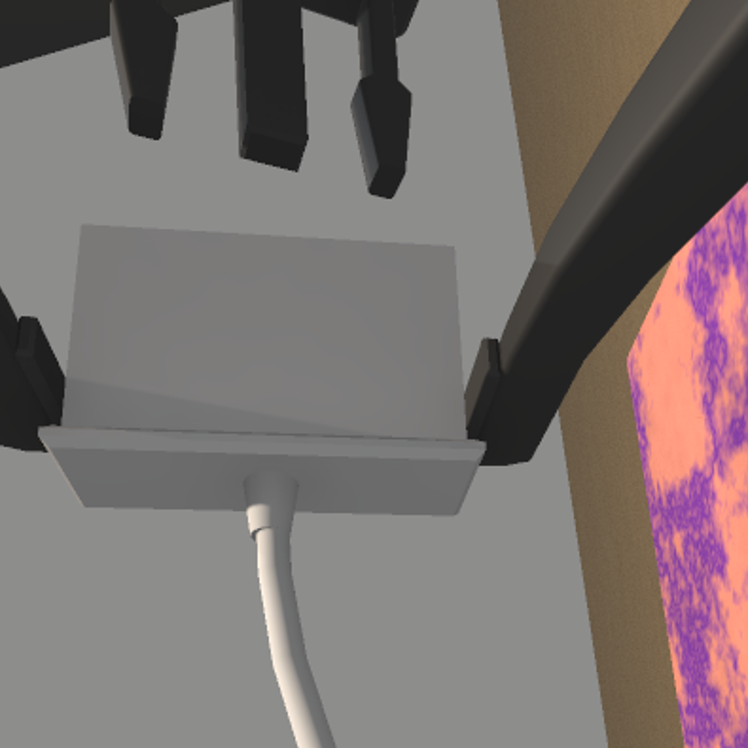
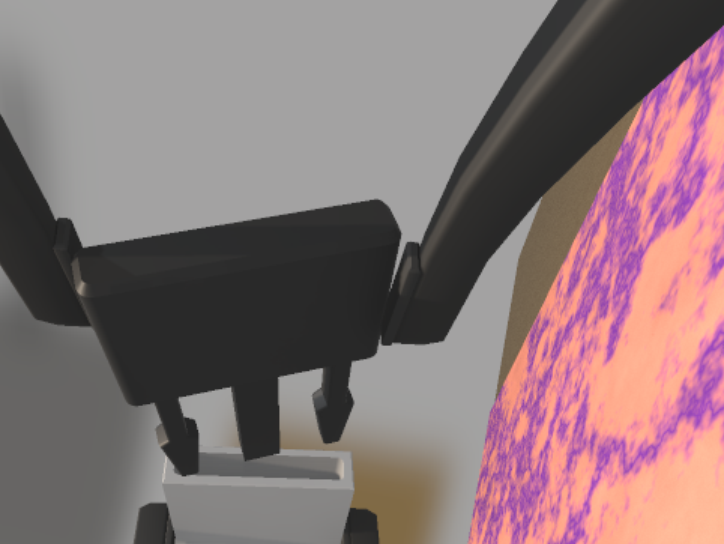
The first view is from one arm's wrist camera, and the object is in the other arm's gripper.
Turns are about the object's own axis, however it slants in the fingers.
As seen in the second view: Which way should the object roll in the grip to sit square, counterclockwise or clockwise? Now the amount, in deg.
Clockwise, 15°

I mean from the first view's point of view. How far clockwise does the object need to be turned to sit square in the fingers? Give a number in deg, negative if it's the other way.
-15

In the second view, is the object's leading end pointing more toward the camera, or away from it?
Away

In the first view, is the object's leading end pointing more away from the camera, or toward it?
Toward
